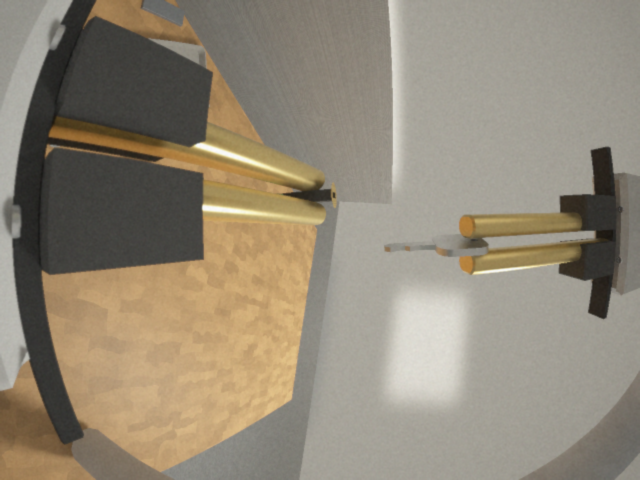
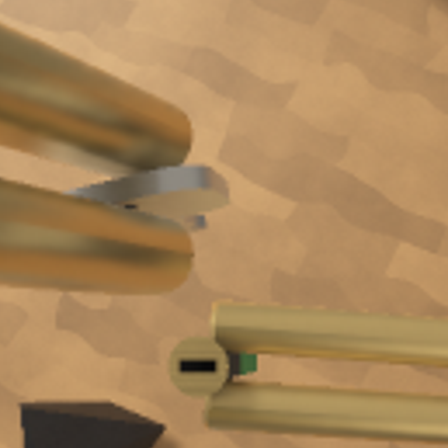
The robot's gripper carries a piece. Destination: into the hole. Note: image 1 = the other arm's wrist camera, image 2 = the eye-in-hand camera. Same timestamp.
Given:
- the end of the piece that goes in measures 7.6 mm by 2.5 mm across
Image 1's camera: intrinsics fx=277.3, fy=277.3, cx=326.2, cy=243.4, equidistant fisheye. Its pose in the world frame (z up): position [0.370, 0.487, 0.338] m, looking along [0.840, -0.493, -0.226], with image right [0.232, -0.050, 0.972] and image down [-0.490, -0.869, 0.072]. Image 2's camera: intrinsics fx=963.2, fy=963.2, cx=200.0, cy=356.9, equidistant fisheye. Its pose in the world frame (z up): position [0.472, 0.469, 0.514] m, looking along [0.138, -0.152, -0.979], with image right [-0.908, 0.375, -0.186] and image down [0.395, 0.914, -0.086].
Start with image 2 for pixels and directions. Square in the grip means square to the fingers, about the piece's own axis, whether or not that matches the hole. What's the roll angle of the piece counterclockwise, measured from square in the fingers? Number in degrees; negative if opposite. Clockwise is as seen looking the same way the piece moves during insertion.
10
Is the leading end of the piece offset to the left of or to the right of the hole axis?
right
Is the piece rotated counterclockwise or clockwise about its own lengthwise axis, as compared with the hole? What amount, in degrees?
10° counterclockwise
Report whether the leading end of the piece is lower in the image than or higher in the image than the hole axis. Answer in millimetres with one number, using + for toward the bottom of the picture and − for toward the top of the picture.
-28.0
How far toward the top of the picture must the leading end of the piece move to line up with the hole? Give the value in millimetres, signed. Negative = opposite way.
-28.0
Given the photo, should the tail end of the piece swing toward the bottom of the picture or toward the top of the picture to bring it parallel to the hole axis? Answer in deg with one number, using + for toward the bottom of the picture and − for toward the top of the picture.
-1
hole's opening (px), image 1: [334, 195]
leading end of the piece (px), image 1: [384, 248]
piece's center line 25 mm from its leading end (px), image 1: [434, 245]
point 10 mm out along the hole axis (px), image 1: [353, 193]
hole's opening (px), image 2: [198, 366]
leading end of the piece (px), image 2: [193, 226]
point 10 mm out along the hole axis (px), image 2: [188, 368]
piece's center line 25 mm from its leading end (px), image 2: [160, 212]
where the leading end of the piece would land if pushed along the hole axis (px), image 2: [216, 238]
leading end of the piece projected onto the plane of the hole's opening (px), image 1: [335, 249]
